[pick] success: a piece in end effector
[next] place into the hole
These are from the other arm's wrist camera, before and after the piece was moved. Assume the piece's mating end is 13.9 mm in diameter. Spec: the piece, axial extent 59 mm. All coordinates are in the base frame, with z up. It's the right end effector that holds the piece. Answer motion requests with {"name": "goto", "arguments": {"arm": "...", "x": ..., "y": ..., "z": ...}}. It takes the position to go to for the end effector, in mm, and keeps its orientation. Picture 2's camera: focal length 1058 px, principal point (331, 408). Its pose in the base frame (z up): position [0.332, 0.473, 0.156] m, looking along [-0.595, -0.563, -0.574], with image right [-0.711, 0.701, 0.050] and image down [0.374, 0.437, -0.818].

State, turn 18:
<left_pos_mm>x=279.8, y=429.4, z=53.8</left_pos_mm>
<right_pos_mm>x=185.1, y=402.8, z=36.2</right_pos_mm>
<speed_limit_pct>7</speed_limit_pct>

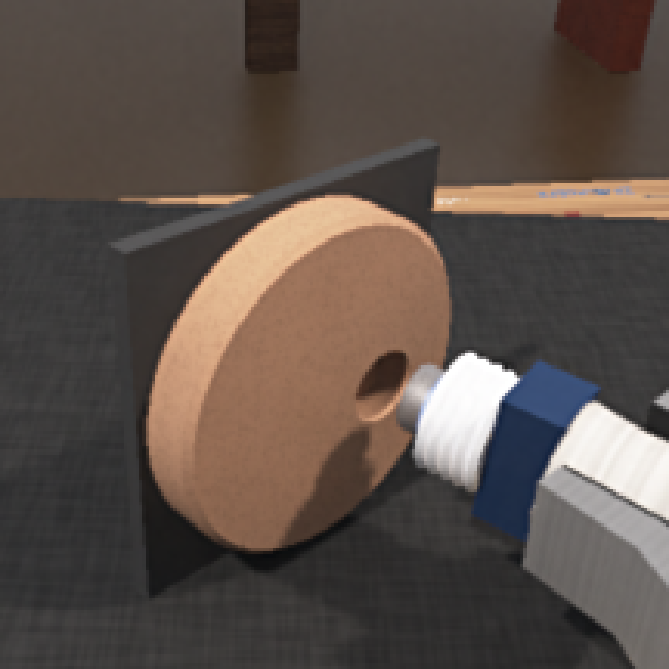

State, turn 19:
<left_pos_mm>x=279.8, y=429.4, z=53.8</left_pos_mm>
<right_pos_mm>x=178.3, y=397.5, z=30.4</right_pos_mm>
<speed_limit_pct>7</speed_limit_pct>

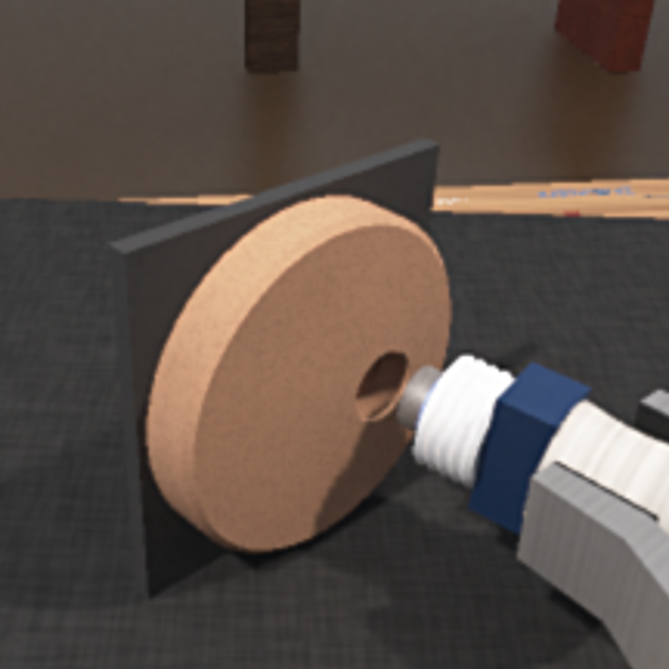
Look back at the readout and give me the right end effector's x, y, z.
x=178.3, y=397.5, z=30.4

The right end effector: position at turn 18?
x=185.1, y=402.8, z=36.2

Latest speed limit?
7%

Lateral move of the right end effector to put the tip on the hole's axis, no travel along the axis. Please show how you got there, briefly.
Now at x=178.3, y=397.5, z=30.4
Move by x=4.5, y=0.0, z=1.7
x: 178.3 + 4.5 = 182.8
y: 397.5 + 0.0 = 397.5
z: 30.4 + 1.7 = 32.1
So: {"name": "goto", "arguments": {"arm": "right", "x": 182.8, "y": 397.5, "z": 32.1}}
